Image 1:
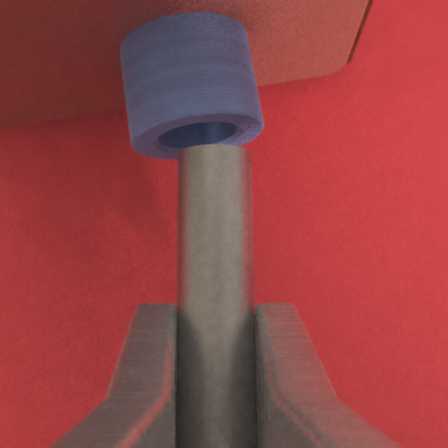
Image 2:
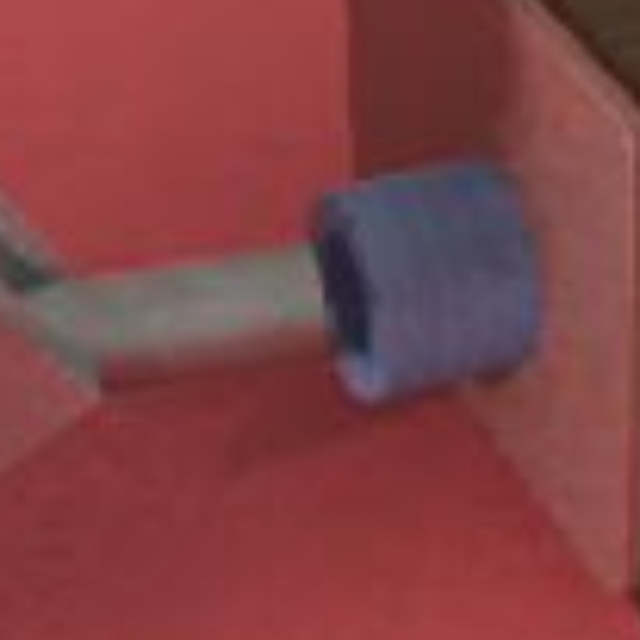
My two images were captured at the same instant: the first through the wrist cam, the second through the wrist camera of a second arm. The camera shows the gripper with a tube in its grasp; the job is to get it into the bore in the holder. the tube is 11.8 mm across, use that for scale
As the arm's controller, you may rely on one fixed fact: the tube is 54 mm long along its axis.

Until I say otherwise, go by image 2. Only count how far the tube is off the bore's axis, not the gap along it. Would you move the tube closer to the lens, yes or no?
No
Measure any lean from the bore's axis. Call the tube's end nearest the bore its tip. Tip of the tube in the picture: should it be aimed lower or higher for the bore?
higher
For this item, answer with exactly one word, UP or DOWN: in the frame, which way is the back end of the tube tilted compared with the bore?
UP
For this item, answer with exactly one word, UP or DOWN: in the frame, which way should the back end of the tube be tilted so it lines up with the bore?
DOWN
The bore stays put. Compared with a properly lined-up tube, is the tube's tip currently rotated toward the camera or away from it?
The tip is rotated 8° toward the camera.
